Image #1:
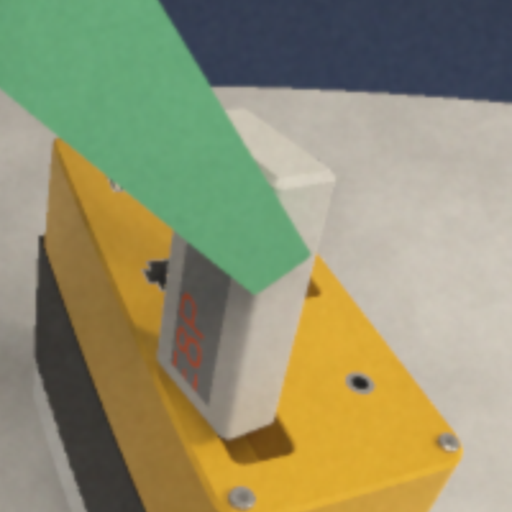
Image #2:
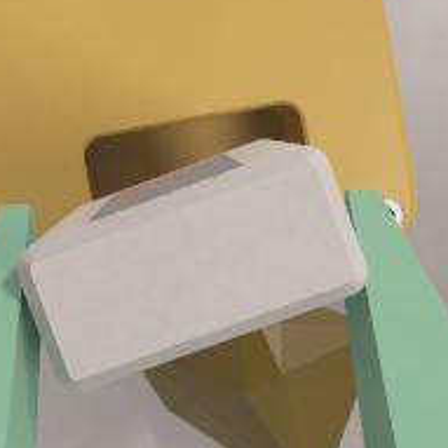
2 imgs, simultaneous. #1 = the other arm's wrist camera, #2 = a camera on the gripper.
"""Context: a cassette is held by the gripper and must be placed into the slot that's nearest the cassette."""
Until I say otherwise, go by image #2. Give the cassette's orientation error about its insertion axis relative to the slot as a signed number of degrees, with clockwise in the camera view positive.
-10°
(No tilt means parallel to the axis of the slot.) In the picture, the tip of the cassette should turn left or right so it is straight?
left
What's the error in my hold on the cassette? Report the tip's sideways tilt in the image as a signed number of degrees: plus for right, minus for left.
3°
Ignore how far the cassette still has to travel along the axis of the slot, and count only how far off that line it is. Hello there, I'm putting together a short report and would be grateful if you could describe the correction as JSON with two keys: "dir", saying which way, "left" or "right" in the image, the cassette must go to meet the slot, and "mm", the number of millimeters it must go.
{"dir": "right", "mm": 2}
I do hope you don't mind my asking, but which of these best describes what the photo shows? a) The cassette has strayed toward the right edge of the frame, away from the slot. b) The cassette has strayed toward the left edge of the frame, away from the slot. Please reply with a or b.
b
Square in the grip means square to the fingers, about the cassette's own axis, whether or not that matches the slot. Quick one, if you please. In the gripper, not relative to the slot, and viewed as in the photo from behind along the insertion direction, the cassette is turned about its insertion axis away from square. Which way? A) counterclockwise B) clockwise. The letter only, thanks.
A
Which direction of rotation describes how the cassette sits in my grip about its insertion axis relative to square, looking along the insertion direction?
Counterclockwise
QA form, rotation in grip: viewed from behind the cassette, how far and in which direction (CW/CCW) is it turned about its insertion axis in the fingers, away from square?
18° CCW
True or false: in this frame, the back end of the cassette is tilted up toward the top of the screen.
False
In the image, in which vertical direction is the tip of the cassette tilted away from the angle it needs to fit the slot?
Up
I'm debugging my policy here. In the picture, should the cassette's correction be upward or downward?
Upward
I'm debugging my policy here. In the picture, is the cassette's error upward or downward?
Downward
